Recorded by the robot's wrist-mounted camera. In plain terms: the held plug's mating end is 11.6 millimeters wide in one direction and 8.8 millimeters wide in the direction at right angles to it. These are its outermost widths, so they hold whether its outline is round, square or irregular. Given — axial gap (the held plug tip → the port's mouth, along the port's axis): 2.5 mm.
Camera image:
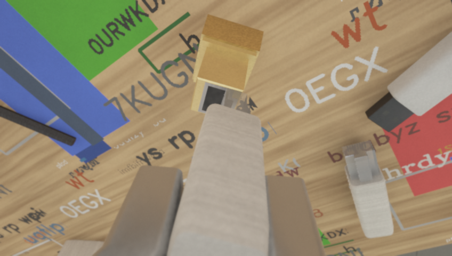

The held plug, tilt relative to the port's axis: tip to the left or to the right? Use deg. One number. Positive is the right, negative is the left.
-1.3

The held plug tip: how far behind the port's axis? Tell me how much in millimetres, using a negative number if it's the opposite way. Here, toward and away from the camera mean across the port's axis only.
-2

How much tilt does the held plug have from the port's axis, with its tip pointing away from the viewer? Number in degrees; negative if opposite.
+21.0

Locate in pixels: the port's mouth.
[215, 101]

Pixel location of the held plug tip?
[231, 106]

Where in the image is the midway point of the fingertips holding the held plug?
[220, 185]

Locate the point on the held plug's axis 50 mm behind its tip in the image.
[216, 236]

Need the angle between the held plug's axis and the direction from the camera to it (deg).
26.2°

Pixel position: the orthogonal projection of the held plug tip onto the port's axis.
[213, 106]

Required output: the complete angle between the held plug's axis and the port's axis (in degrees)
21.0°
